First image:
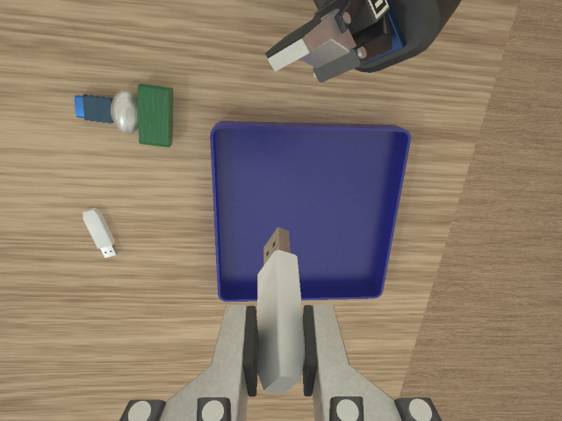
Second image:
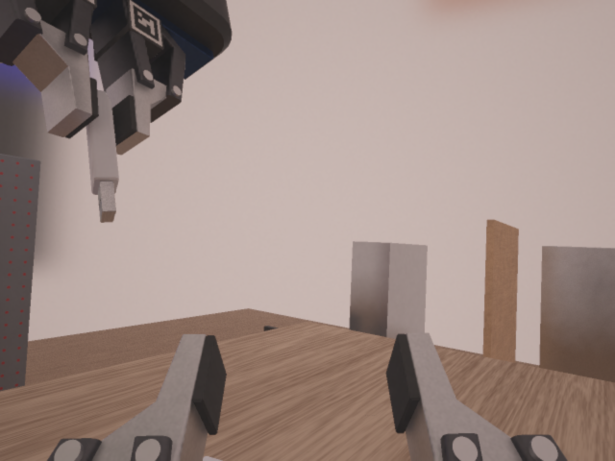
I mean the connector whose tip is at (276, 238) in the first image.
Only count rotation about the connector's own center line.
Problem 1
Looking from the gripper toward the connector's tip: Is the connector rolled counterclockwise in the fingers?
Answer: No

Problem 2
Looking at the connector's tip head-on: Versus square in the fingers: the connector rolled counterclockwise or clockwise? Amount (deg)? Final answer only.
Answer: 26 deg counterclockwise

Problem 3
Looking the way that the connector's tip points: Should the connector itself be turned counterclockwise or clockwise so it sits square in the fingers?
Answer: Counterclockwise

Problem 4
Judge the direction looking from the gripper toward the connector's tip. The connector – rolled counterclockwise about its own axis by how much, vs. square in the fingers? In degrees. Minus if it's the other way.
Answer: -26
